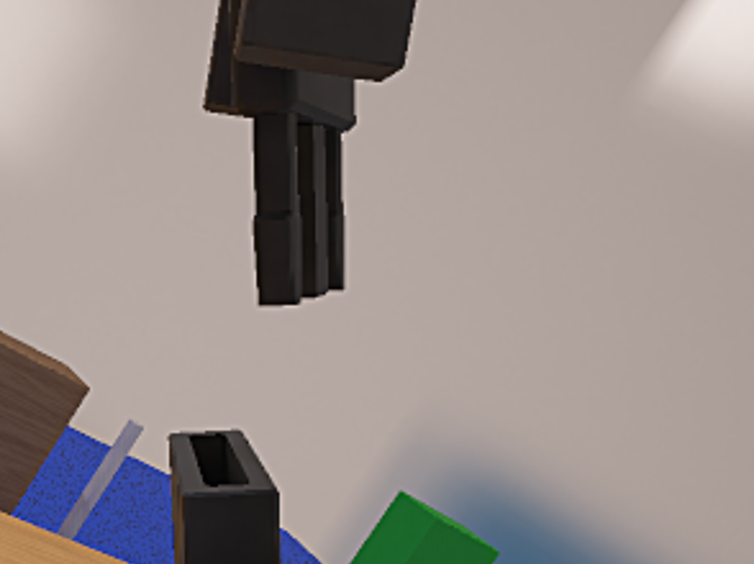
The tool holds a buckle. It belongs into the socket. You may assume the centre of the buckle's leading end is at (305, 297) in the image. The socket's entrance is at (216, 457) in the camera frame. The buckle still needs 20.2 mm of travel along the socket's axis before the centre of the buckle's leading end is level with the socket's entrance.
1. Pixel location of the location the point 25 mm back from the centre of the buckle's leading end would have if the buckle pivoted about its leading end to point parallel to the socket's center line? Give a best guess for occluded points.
(299, 94)
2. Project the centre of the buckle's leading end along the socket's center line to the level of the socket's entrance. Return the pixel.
(309, 452)
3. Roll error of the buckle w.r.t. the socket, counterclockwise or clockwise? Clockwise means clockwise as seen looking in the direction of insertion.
Clockwise
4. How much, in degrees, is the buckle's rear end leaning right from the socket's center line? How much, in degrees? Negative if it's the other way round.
0
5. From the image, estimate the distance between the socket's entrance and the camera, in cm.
13.5 cm
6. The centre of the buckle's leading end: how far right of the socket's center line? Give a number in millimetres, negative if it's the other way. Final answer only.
+12.1
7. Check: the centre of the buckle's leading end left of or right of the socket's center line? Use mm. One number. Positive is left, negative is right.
-12.1
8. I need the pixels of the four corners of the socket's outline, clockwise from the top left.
(188, 435), (225, 433), (251, 484), (204, 487)
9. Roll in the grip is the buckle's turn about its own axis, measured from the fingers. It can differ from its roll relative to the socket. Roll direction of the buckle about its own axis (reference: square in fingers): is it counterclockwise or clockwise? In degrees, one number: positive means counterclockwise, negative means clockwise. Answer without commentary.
-23
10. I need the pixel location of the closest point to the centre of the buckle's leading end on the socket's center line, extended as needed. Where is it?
(209, 302)
